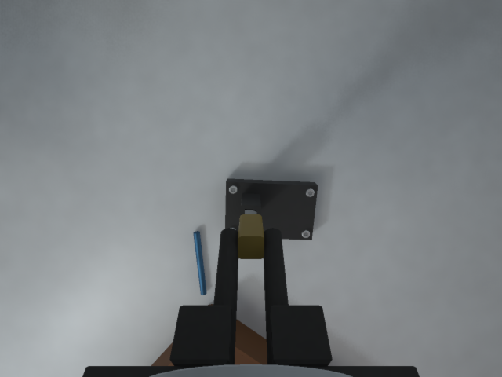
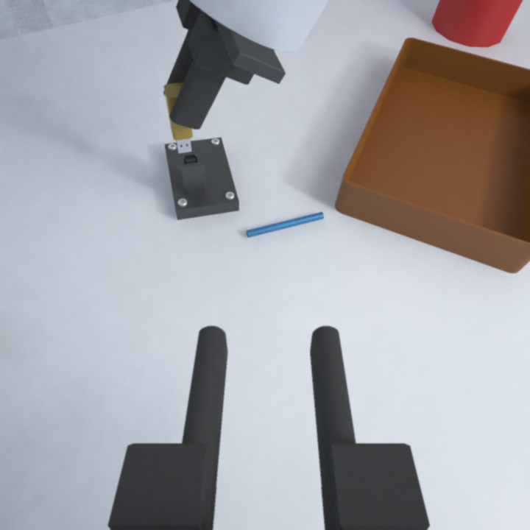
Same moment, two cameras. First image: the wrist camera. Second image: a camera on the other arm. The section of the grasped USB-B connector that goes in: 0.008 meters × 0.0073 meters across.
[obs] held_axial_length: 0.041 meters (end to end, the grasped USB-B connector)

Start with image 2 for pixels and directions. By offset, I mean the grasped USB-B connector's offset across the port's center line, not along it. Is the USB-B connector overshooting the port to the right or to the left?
left
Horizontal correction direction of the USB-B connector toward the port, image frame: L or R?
R
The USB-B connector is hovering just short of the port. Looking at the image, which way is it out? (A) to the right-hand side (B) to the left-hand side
B
